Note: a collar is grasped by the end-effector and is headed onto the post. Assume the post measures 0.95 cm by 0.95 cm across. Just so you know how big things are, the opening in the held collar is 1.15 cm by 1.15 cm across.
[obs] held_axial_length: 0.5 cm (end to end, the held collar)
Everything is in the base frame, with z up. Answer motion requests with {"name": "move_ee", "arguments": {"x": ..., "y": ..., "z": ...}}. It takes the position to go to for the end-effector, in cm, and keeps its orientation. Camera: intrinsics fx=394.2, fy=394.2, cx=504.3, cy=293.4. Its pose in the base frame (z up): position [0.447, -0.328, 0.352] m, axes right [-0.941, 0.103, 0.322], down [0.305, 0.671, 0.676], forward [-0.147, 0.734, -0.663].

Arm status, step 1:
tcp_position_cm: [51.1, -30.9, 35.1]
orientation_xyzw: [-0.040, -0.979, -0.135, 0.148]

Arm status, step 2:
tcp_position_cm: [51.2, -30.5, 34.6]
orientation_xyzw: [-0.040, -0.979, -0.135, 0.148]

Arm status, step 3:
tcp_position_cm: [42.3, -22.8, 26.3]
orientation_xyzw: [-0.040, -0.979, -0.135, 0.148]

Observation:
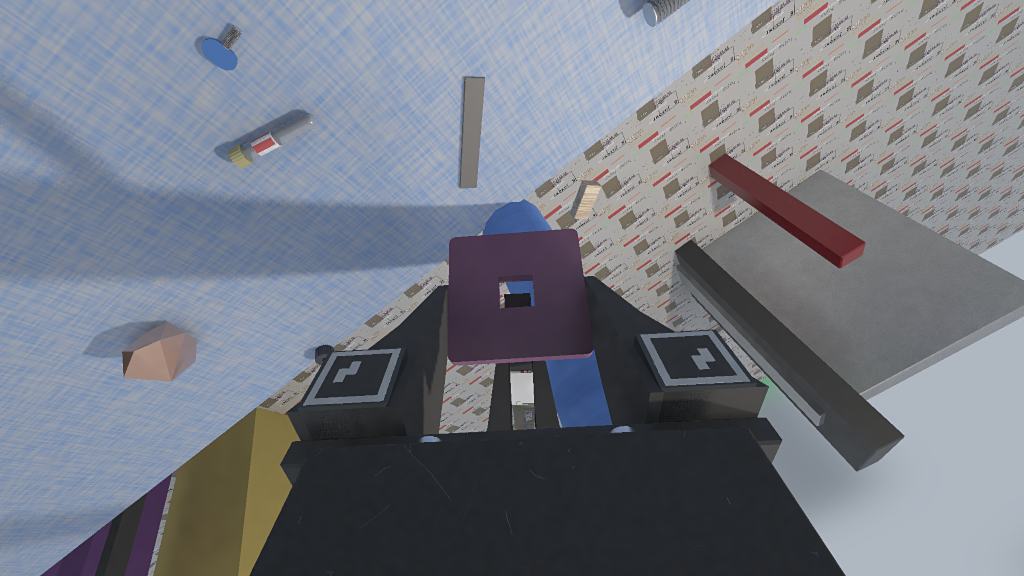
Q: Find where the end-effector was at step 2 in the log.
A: [51.2, -30.5, 34.6]
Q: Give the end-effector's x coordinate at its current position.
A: 42.3
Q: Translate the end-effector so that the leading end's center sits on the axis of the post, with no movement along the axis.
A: {"name": "move_ee", "arguments": {"x": 42.3, "y": -22.8, "z": 26.3}}
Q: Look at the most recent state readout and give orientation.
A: [-0.040, -0.979, -0.135, 0.148]
